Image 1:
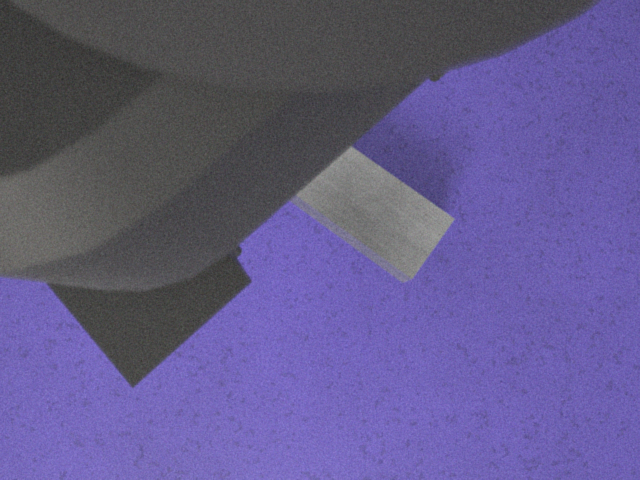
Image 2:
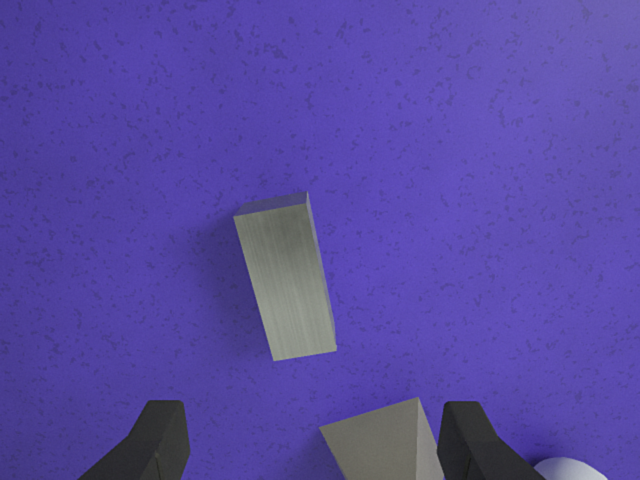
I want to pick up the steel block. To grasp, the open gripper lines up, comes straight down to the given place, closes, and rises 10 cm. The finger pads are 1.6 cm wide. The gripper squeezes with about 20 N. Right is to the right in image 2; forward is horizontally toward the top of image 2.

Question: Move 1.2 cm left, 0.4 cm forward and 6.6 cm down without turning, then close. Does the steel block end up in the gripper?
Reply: Yes
